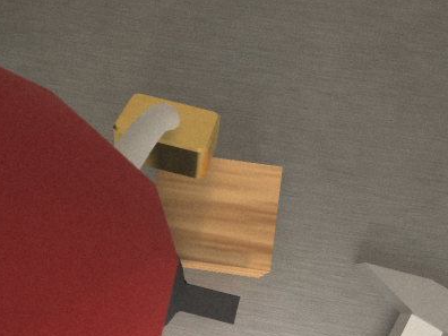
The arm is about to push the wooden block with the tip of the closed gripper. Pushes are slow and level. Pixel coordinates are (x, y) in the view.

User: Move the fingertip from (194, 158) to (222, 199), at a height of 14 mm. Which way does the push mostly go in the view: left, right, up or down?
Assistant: down

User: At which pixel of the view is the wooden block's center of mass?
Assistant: (215, 221)

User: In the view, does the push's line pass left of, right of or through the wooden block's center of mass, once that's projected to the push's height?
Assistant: Right of it

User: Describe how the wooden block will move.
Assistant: It slides, and turns clockwise by about 5° (seen from above).
